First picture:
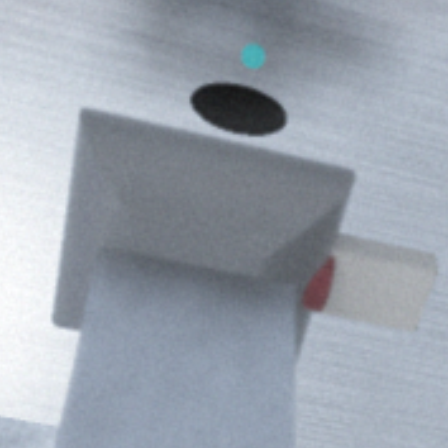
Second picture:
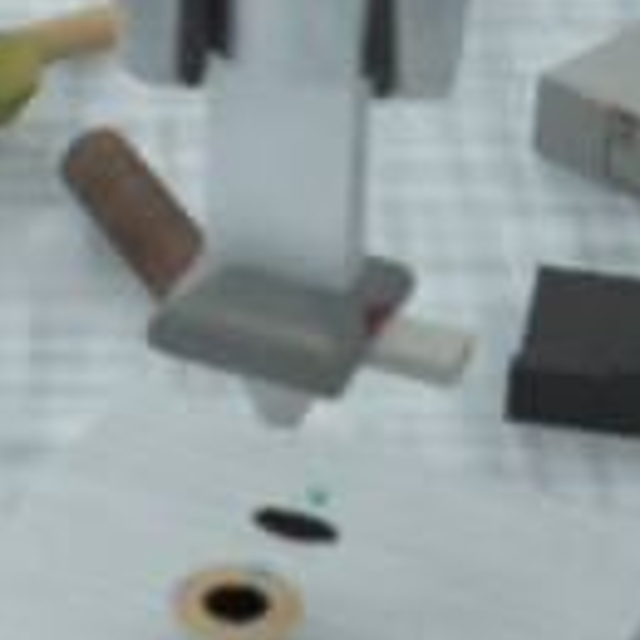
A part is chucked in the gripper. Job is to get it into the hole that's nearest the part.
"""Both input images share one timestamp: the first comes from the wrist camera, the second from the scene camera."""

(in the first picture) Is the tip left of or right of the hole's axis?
left

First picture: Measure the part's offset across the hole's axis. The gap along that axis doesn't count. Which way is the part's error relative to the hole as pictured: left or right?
Left

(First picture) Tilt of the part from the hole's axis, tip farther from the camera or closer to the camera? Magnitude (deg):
closer, 3°

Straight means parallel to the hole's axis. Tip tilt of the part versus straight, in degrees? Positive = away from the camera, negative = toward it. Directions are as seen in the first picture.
-3°

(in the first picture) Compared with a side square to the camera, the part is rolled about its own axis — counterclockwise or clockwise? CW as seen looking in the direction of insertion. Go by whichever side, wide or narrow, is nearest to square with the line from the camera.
clockwise

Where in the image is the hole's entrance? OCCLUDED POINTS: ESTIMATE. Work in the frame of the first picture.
x=239, y=109

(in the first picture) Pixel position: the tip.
x=207, y=160

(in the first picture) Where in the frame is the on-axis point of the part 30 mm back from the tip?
x=179, y=412

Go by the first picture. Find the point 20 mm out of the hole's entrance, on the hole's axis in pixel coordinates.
x=233, y=224

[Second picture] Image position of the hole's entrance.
x=295, y=526

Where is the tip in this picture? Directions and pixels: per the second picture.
x=277, y=421

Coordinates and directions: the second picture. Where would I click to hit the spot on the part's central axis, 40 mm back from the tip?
x=290, y=42

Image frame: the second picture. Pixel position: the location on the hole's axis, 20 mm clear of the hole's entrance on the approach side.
x=307, y=344

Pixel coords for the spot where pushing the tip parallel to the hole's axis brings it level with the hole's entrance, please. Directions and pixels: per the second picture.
x=271, y=519

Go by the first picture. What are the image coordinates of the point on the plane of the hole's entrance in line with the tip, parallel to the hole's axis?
x=212, y=102

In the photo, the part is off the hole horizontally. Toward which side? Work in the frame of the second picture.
The left side

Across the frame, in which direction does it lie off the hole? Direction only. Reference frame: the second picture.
left
